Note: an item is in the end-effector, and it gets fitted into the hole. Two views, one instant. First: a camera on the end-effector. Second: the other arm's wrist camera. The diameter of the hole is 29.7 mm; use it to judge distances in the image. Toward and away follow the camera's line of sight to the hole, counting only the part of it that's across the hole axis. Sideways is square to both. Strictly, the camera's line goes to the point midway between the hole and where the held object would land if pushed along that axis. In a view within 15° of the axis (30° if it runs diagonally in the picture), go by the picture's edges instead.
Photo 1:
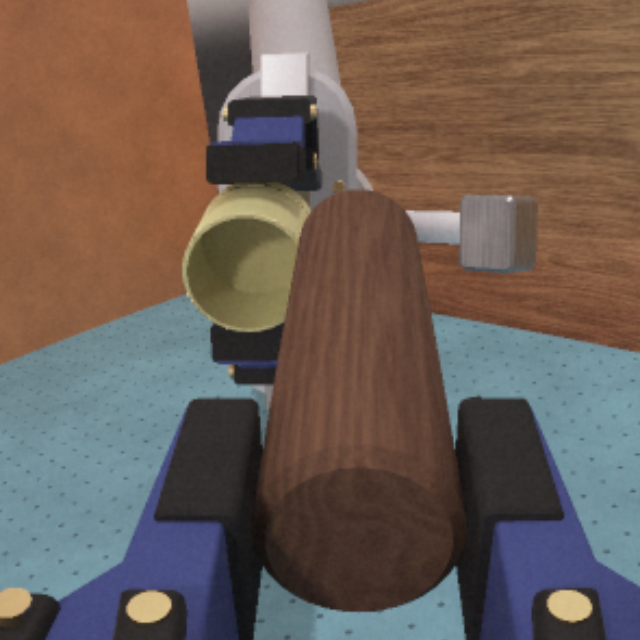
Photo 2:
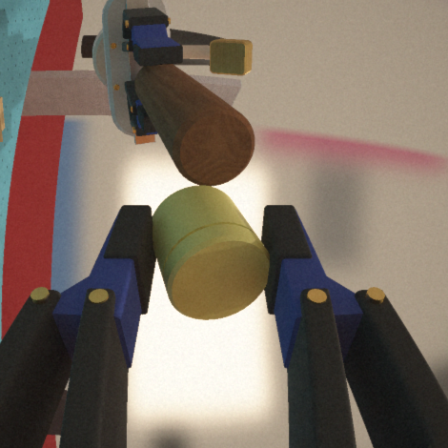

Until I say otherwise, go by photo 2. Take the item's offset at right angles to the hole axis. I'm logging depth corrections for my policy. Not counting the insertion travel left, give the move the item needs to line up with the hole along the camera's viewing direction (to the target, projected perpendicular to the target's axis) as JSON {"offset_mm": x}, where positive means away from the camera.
{"offset_mm": 20.8}

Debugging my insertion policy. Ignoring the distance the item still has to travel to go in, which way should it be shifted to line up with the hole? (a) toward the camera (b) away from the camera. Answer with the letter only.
b

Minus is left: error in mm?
19.9 mm
